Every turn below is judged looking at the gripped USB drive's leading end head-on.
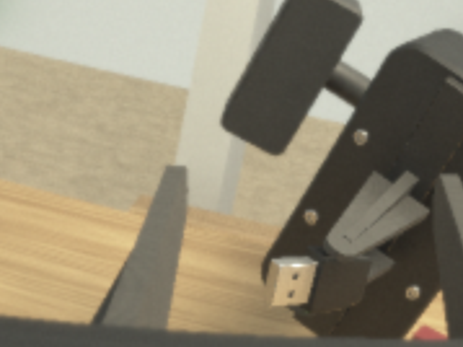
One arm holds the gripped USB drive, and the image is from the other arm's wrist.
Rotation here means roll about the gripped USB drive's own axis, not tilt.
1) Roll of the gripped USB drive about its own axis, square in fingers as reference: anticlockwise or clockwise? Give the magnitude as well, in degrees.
Anticlockwise, 18°
